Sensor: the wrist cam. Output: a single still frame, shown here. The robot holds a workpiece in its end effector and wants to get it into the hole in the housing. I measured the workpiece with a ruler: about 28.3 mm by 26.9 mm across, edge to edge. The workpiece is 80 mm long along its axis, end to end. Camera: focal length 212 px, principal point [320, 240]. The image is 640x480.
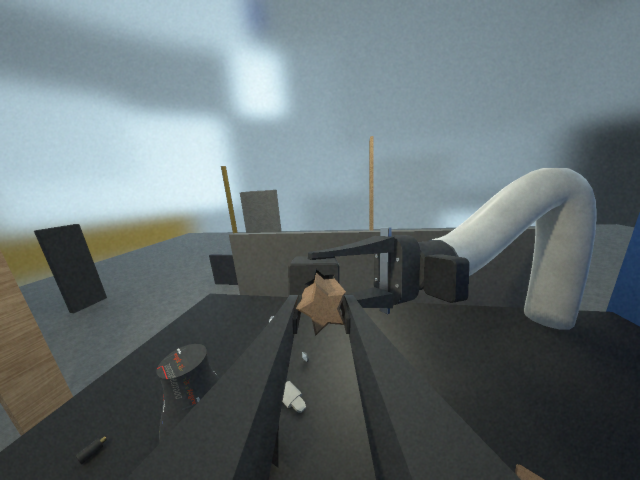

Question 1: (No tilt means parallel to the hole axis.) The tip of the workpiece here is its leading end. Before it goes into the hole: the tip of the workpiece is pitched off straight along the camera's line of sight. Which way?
Away from the lens
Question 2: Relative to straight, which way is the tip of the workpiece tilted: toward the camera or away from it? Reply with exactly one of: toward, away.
away
